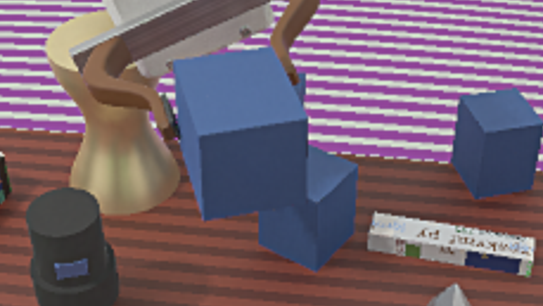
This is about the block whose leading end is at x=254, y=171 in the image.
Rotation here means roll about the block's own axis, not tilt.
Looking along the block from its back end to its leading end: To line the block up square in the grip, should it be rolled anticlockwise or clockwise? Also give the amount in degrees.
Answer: clockwise, 19°
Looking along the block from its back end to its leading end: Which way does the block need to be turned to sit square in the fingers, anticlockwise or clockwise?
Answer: clockwise
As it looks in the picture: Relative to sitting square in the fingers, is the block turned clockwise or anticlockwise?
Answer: clockwise
